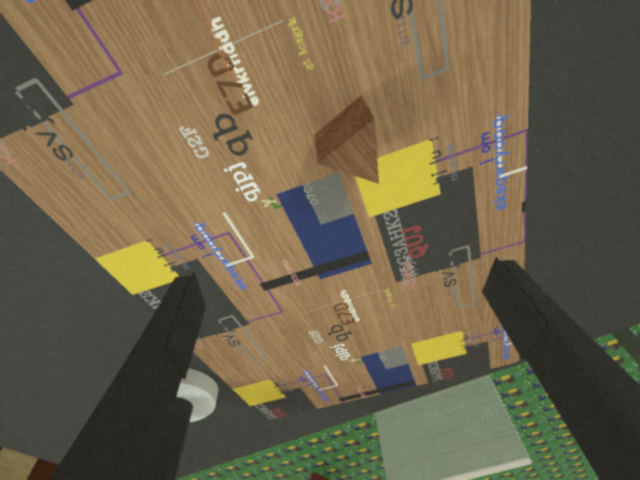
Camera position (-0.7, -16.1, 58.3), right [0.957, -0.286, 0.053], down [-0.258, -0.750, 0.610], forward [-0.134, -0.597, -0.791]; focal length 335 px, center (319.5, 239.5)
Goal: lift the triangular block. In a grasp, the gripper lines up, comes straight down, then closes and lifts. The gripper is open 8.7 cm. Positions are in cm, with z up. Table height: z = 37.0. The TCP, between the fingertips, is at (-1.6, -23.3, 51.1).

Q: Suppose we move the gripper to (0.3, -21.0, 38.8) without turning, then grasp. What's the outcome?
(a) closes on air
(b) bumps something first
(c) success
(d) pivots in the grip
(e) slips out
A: a

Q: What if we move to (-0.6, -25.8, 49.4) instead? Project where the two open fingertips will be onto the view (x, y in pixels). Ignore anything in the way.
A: (269, 294) and (495, 283)

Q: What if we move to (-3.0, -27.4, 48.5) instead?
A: (232, 317) and (428, 306)

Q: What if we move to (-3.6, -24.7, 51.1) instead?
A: (168, 331) and (428, 317)

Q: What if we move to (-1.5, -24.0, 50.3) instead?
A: (221, 285) and (482, 272)

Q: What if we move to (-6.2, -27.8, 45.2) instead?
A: (190, 284) and (351, 276)

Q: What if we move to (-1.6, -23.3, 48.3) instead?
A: (218, 234) and (454, 223)

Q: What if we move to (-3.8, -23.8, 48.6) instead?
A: (171, 262) and (401, 251)

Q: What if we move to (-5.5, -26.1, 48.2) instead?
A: (167, 305) and (367, 294)
